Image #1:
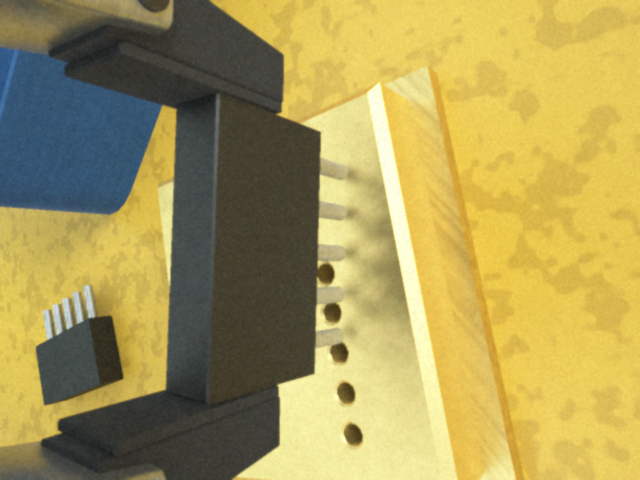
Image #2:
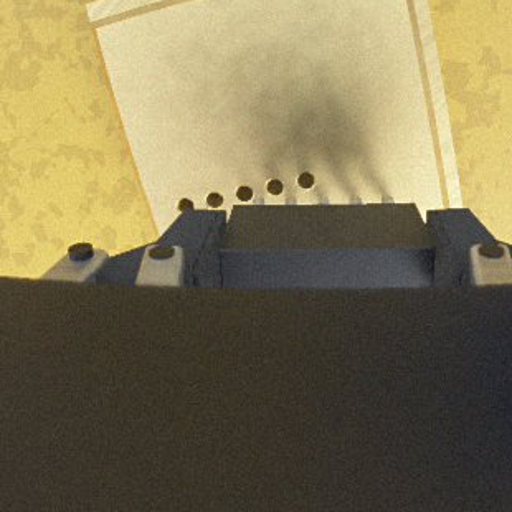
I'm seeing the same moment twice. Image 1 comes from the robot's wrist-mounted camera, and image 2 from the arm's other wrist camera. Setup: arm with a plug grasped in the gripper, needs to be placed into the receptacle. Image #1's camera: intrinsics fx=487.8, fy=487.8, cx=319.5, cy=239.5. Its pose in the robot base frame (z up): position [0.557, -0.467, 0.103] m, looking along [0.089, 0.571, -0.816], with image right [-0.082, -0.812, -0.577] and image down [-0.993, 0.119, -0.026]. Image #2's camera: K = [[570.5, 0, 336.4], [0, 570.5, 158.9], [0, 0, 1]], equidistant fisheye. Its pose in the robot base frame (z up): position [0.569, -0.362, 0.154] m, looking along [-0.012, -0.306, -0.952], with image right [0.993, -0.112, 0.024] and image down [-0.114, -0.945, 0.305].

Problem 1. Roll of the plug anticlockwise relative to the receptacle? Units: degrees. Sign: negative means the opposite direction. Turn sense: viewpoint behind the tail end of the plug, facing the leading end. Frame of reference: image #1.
-12
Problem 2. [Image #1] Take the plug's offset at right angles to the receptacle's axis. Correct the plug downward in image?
Yes
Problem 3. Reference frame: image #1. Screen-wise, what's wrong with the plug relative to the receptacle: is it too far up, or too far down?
It's too far up on the screen.
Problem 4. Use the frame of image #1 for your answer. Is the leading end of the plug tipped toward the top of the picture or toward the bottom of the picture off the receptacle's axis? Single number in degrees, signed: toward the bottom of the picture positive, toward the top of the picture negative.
1
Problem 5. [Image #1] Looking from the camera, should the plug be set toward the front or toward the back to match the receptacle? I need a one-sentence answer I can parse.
It should be set toward the back.
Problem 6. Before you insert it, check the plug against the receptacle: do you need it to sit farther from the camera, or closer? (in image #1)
Farther
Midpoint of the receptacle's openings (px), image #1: x=337, y=352
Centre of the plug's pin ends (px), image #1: x=339, y=253
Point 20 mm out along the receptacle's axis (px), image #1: x=271, y=372
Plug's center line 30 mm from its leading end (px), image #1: x=225, y=247
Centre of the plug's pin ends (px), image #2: x=323, y=201
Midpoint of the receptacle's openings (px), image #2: x=244, y=194
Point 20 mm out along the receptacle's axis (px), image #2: x=232, y=227
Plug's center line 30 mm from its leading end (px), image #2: x=326, y=255
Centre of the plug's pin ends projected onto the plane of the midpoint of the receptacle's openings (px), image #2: x=323, y=199
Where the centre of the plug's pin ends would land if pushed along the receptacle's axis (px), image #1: x=344, y=253
